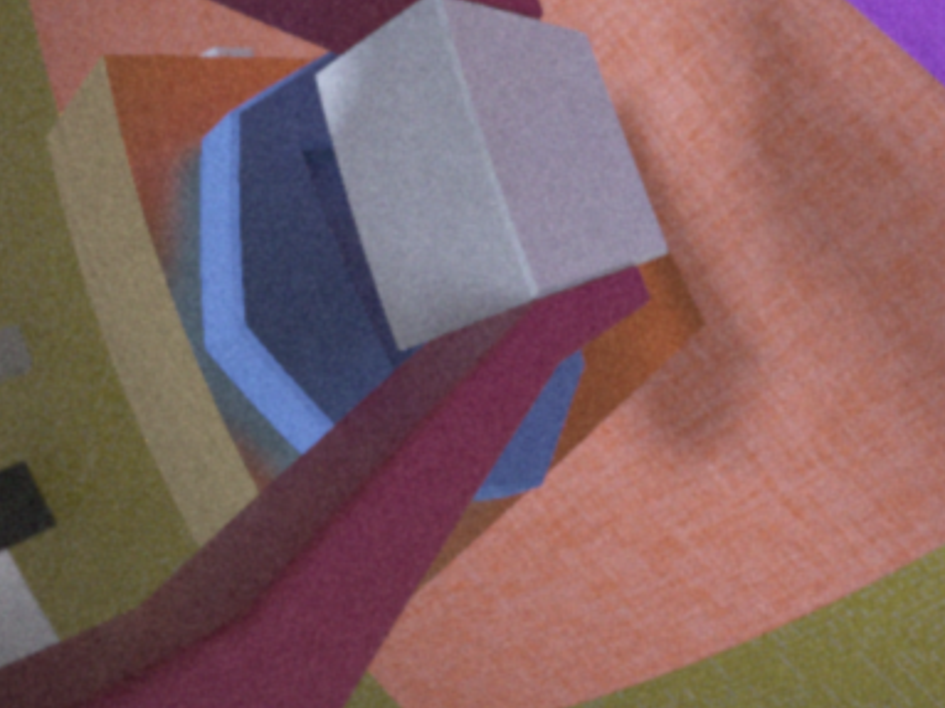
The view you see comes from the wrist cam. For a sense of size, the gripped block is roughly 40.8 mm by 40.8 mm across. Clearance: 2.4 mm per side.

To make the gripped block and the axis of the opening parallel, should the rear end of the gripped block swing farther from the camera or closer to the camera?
Farther
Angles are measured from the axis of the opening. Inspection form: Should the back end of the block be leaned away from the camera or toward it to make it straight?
The back end should be leaned 2° away from the camera.
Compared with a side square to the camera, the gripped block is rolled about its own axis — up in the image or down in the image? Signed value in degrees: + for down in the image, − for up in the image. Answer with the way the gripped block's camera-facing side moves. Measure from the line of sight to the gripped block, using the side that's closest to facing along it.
-13
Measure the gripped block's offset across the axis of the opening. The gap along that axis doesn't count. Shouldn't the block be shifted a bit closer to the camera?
No
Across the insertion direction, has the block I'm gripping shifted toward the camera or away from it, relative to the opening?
It has shifted toward the camera.
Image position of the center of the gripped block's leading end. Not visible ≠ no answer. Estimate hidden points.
(440, 201)
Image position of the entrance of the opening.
(429, 242)
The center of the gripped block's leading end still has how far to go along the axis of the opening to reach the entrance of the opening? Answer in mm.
22.9 mm
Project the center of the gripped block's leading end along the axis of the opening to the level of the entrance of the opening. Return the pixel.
(354, 253)
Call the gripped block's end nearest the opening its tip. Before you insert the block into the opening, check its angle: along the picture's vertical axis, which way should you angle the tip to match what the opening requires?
Down
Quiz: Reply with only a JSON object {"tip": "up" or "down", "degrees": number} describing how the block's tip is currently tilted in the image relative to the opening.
{"tip": "up", "degrees": 3}
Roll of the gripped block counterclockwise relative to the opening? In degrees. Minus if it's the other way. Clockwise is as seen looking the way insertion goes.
-4
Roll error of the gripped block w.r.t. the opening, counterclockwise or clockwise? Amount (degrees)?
4 deg clockwise
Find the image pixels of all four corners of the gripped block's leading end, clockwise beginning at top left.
(317, 82), (475, 95), (546, 296), (398, 346)
